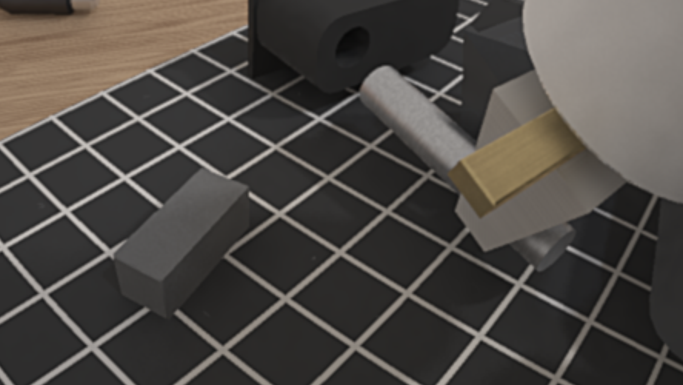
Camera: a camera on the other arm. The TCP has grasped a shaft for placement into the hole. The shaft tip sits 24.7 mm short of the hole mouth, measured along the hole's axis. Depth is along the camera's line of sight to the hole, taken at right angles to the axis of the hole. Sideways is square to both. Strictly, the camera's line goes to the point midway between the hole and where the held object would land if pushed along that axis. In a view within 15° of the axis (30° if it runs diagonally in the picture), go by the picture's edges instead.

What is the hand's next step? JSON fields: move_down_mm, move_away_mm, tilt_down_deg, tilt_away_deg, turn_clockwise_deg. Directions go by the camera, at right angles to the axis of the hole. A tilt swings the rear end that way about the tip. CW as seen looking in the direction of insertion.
{"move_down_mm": -6.2, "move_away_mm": 6.9, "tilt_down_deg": -7, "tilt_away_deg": -2, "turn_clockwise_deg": 0}
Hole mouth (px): (352,47)
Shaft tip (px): (378,85)
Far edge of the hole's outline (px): (364,55)
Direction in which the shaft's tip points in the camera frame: [-0.57, -0.54, 0.62]
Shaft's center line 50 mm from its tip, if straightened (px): (487,161)
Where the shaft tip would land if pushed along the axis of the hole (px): (333,54)
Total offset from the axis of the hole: 9.3 mm
